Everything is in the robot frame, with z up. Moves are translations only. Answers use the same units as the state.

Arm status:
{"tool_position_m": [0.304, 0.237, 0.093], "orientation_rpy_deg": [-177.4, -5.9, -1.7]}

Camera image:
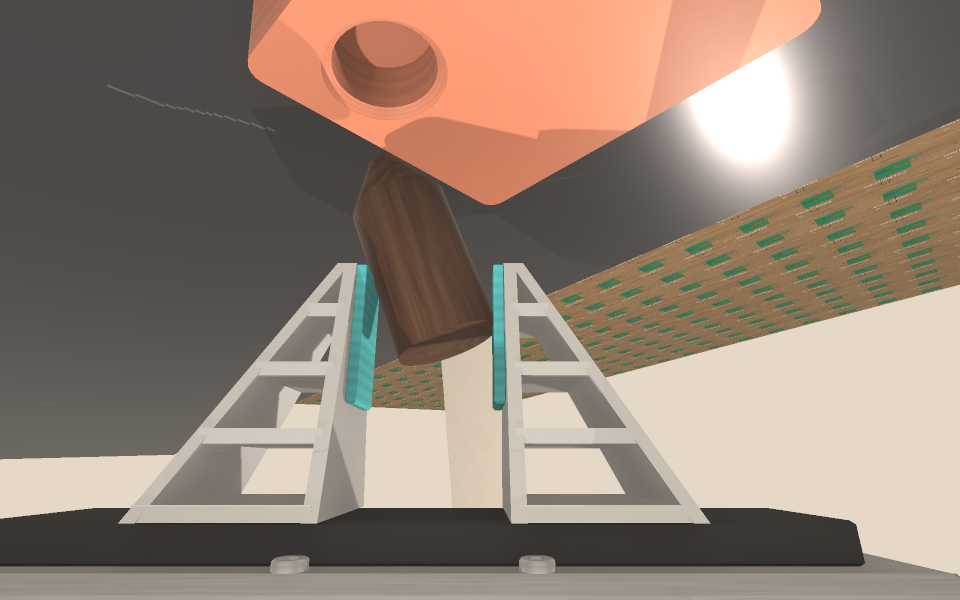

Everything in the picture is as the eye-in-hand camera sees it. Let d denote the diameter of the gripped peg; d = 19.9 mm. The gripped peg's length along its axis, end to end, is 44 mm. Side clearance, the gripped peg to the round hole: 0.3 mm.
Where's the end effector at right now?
[0.304, 0.237, 0.093]

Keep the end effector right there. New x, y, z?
[0.304, 0.237, 0.093]
